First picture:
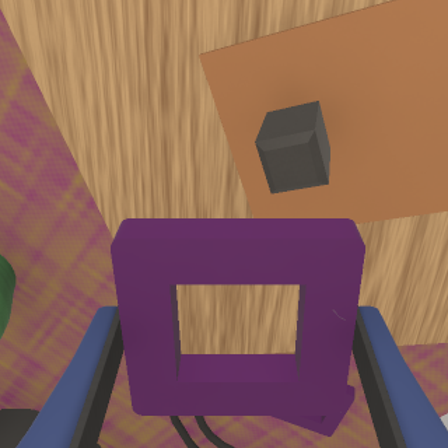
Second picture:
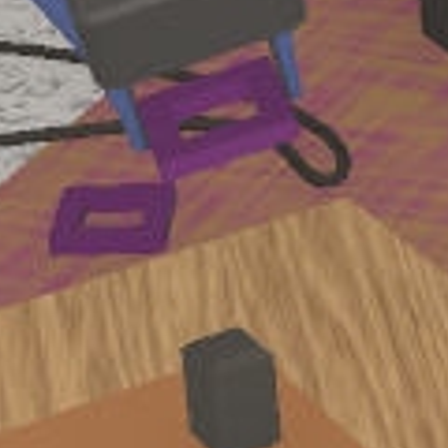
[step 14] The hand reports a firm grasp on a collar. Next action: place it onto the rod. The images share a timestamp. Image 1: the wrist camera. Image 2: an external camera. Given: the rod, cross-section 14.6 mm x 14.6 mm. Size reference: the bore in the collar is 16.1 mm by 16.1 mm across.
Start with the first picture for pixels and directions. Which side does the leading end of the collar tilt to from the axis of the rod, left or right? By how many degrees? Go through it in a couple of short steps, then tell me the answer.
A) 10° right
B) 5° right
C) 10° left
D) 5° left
Leading end at [238, 309]
10 mm back along its center line: [238, 370]
If it were straight, that would be at [221, 372]
The difference has a component of 16.1 px right
At about 8.71 px/mm, that's 16.1 / 8.71 = 1.8 mm
Its back end leans asin(1.8 / 10) = 10° that way, so its leading end points left
So: C

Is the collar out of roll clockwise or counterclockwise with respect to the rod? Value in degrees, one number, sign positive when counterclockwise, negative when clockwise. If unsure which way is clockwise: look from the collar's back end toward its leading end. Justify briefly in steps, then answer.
Across its leading end, its midline runs from [130, 309] to [345, 309]
Matched to the rod, that would run from [138, 334] to [343, 284]
So it's rolled about 17° clockwise
So: -17

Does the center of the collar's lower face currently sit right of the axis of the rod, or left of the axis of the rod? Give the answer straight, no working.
Left

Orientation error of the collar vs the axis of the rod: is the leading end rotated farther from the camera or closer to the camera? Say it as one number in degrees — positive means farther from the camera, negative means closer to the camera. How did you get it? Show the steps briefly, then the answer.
Leading end at [238, 309]
10 mm back along its center line: [238, 370]
If it were straight, that would be at [221, 372]
The difference has a component of 4.6 px closer to the camera
At about 5.77 px/mm, that's 4.6 / 5.77 = 0.8 mm
Its back end leans asin(0.8 / 10) = 5° that way, so its leading end points farther from the camera
So: 5

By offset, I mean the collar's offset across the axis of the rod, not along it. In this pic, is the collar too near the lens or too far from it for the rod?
Too near

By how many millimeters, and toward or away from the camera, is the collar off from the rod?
4.3 mm toward the camera.
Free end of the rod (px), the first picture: [291, 167]
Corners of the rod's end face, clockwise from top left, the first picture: [263, 151], [307, 142], [318, 182], [275, 189]
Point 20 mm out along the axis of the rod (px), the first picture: [281, 212]
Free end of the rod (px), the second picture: [226, 343]
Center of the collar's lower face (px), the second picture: [220, 127]
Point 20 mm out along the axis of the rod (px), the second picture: [218, 259]
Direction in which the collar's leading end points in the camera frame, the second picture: [0.24, 0.88, 0.42]
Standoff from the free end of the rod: 52.4 mm
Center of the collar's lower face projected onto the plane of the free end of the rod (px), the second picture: [241, 352]
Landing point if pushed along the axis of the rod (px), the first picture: [282, 148]

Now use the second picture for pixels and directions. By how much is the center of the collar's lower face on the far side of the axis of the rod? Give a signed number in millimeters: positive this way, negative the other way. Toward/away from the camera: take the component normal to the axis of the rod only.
-4.5

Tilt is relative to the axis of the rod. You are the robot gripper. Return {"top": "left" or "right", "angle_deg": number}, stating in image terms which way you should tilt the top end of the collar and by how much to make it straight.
{"top": "right", "angle_deg": 11}

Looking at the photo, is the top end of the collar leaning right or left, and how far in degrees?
Left, 11°
